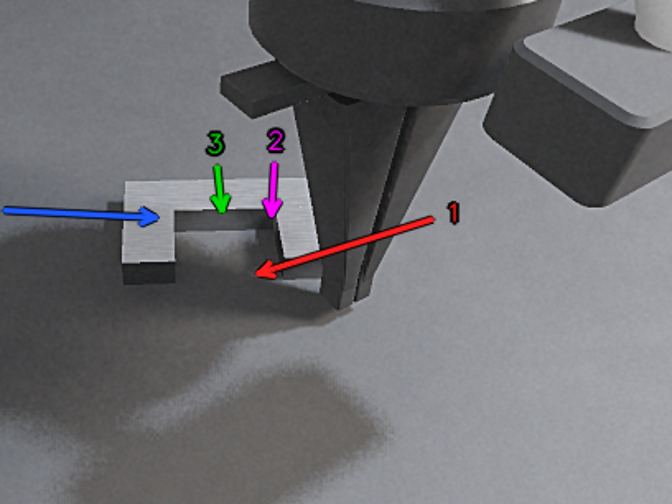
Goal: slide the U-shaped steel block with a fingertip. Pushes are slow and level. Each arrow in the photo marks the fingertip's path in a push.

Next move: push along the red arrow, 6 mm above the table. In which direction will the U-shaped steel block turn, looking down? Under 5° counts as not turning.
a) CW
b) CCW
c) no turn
a
